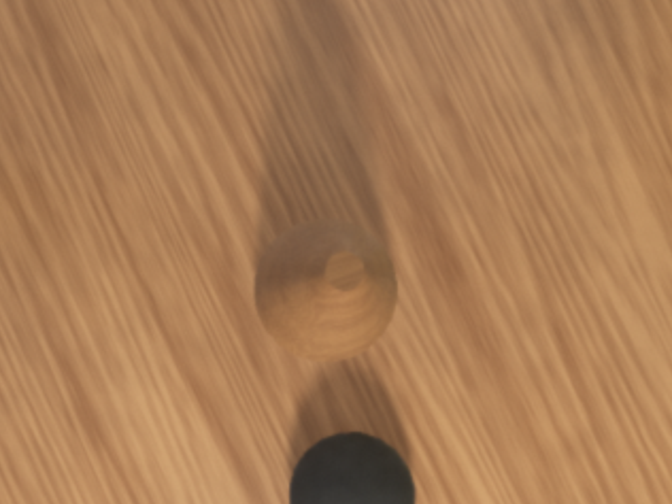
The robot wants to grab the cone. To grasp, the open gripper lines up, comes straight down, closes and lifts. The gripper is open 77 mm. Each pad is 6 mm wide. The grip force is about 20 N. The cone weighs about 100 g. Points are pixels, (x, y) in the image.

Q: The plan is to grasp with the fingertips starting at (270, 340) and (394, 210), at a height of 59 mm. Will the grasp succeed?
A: Yes.
